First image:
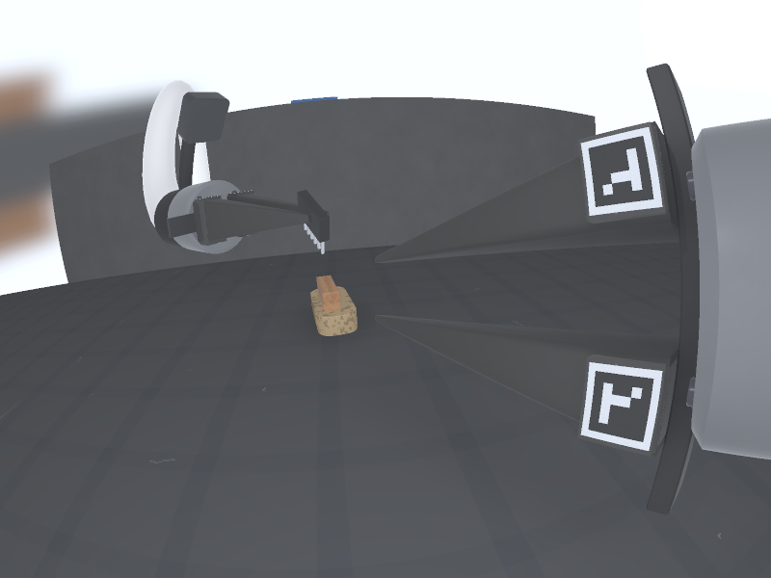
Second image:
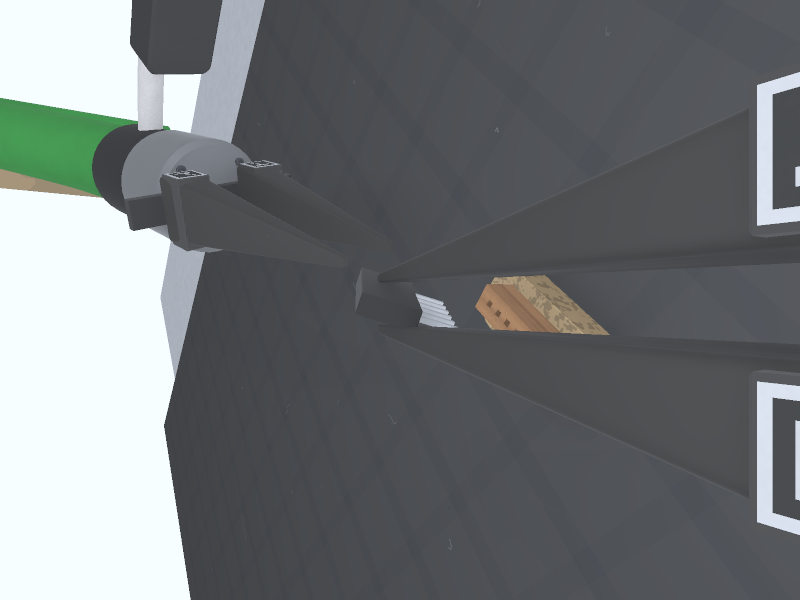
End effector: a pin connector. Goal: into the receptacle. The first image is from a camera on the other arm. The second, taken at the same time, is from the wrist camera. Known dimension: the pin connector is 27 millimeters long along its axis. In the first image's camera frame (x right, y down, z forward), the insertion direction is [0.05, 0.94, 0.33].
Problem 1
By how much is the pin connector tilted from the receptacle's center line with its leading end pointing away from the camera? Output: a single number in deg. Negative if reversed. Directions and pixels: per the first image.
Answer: 29
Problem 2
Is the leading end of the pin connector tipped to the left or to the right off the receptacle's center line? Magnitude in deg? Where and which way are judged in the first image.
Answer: Left, 3°
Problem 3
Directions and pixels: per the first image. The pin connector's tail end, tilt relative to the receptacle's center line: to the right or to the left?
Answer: Right
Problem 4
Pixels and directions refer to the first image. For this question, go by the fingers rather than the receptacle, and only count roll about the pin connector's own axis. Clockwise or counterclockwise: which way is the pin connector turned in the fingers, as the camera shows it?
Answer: clockwise
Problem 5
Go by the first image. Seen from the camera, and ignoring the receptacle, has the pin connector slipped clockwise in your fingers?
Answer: Yes
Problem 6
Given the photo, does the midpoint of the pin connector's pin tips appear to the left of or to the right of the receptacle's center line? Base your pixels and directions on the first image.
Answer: Left
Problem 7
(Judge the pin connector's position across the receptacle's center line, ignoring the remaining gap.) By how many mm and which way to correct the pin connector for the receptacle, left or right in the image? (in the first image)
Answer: 5.3 mm right
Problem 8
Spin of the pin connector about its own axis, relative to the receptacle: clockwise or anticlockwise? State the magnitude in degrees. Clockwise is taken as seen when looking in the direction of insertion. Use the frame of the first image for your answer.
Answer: Anticlockwise, 17°
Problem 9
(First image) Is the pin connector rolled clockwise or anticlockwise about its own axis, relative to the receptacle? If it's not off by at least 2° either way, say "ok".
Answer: Anticlockwise
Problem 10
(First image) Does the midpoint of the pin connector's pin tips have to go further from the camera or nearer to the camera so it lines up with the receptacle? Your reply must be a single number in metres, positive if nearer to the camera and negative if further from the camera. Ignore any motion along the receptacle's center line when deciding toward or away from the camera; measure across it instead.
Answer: -0.0004
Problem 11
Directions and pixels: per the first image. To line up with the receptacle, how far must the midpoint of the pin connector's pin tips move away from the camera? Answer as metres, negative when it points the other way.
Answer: 0.0004
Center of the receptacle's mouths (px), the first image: x=326, y=283
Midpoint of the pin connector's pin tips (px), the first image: x=313, y=240
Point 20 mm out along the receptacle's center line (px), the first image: x=323, y=252
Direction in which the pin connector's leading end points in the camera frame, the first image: [-0.11, 0.68, 0.73]
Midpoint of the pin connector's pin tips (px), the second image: x=448, y=316
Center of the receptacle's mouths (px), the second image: x=510, y=328
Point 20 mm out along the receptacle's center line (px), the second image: x=463, y=329
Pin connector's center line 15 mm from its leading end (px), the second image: x=399, y=301
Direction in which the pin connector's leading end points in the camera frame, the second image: [0.95, 0.29, 0.14]
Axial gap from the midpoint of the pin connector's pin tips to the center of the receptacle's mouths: 0.0281 m
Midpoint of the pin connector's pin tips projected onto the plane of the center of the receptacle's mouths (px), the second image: x=518, y=315
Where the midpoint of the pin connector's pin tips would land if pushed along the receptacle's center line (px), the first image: x=318, y=284
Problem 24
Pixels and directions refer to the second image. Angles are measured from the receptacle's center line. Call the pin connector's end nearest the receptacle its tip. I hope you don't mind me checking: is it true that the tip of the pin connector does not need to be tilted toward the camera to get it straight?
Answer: Yes
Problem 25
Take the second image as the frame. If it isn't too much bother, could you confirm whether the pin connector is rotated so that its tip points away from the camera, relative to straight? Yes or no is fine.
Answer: No
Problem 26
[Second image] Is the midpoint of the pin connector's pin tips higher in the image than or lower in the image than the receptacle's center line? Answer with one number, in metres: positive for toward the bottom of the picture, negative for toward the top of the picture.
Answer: -0.0040
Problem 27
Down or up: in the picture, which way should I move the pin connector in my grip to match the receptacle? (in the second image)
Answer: down
